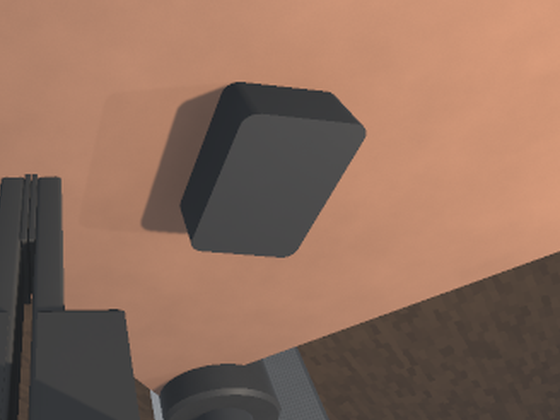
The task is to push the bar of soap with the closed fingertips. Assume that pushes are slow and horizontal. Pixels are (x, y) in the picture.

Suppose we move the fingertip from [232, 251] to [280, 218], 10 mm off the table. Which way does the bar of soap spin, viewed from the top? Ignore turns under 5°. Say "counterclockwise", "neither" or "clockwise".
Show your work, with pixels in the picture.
In the picture, it goes mostly right.
The center of mass is at [261, 174]. Projected to the push's height, it's at [258, 170].
The push's line passes below the center of mass.
Pushing right, below the center of mass, turns it counterclockwise.
Answer: counterclockwise
